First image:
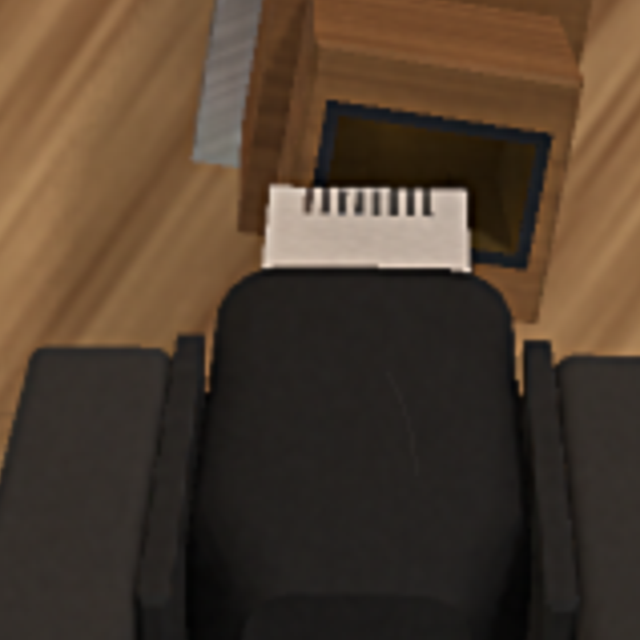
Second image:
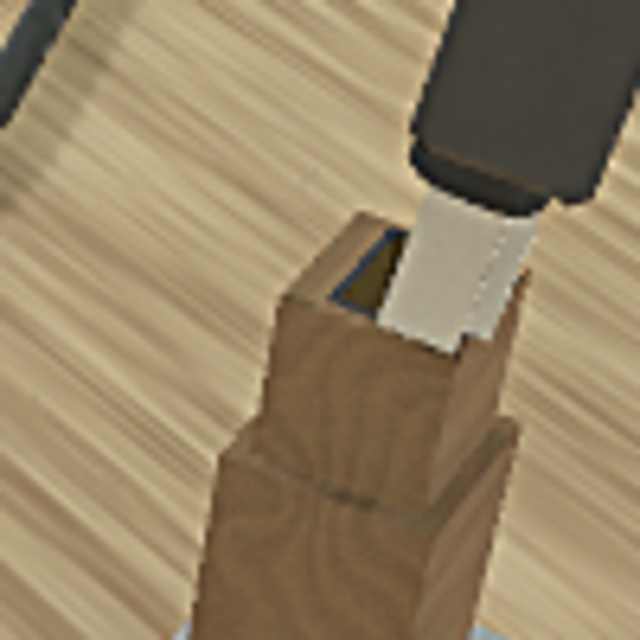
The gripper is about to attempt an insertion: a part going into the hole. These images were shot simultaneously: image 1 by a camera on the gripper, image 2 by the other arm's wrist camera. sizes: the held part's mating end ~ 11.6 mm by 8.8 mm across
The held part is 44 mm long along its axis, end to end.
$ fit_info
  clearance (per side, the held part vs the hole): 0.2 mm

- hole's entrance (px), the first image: x=428, y=185
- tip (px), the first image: x=367, y=236
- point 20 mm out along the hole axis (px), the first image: x=448, y=297
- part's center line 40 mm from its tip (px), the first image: x=357, y=613
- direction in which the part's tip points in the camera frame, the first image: [-0.03, -0.34, 0.94]
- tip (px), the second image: x=432, y=302
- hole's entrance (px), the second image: x=406, y=280
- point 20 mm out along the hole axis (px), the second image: x=452, y=65
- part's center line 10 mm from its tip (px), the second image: x=470, y=204
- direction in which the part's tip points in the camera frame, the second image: [-0.21, 0.69, 0.70]
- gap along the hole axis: 0.9 mm
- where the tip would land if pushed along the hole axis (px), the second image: x=430, y=312
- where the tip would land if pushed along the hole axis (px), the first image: x=366, y=231

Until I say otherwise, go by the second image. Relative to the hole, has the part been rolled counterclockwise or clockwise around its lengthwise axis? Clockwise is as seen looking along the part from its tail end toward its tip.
counterclockwise

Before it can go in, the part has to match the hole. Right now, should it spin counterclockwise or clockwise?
clockwise

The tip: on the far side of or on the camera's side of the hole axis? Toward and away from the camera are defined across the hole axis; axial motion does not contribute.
camera's side

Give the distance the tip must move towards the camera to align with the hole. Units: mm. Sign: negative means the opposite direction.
-4.0

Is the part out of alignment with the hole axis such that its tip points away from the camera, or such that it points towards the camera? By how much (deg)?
away, 3°

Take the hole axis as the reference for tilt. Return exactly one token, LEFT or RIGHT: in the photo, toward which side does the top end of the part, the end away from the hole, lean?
RIGHT

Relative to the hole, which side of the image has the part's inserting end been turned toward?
Left
